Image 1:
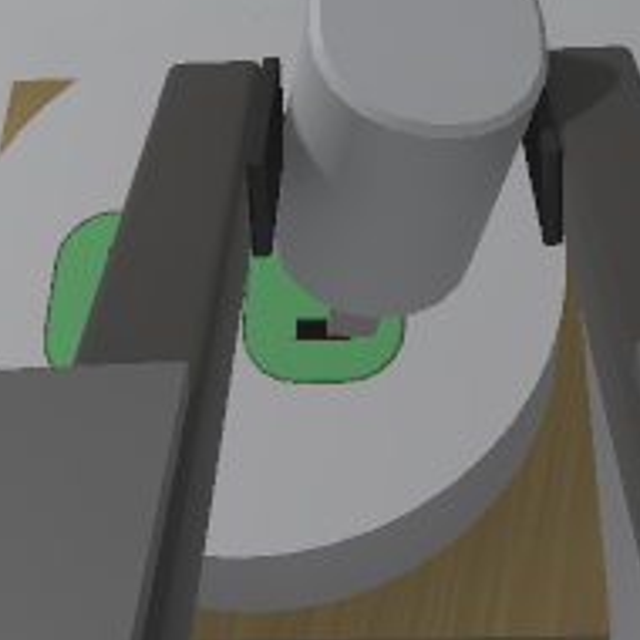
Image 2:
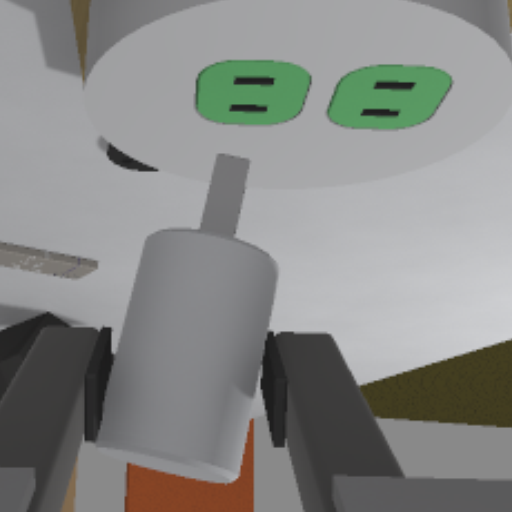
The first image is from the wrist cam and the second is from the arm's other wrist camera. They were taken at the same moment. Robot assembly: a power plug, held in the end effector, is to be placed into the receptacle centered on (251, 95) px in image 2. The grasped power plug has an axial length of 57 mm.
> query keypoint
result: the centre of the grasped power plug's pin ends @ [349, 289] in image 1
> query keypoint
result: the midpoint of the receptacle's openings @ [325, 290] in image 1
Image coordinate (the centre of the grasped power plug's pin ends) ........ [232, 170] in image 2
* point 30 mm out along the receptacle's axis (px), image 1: [311, 179]
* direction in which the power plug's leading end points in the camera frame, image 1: [-0.18, 0.64, 0.75]
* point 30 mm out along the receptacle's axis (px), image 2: [251, 226]
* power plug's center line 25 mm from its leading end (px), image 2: [204, 292]
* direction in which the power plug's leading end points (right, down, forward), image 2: [0.22, -0.91, 0.34]
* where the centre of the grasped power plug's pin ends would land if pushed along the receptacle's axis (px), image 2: [232, 64]
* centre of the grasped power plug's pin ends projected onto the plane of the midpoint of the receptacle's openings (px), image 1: [357, 370]
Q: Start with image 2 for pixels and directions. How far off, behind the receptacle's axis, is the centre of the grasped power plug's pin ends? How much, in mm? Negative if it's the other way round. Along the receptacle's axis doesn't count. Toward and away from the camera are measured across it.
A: -13
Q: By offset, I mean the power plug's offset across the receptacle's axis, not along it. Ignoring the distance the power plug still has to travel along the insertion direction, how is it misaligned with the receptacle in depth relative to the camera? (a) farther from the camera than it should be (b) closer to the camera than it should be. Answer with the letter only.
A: b
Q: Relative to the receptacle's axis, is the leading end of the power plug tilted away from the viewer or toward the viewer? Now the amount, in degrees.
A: 1° away
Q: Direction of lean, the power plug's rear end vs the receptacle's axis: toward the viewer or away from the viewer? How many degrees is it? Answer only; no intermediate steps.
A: 1° toward
